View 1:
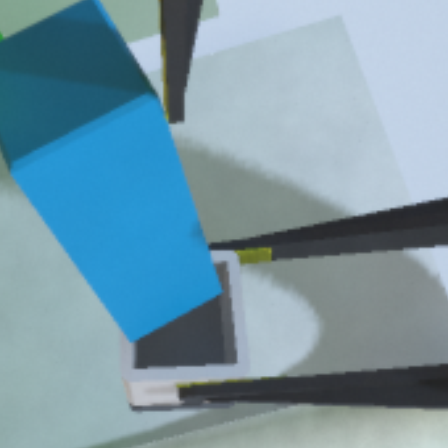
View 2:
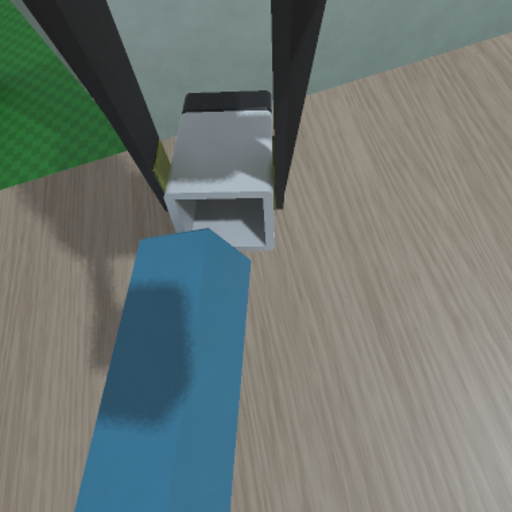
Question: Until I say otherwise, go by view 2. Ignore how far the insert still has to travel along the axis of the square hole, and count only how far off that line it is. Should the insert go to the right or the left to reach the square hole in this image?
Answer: The right

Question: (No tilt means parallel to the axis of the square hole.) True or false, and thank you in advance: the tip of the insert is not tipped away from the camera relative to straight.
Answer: True

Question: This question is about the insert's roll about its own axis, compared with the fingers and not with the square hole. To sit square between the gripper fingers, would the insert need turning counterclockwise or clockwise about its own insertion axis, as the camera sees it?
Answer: Clockwise

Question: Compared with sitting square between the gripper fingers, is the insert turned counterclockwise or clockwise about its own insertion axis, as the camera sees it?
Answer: Counterclockwise

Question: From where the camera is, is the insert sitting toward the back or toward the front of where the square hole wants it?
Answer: back

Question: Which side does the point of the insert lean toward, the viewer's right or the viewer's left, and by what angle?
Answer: The viewer's right, 2.0°

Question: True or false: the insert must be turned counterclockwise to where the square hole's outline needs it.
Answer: False

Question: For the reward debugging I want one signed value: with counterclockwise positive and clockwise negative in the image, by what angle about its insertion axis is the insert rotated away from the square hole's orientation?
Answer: 23.7°

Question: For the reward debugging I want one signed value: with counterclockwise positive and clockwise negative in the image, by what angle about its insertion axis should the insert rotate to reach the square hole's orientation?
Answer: -23.7°
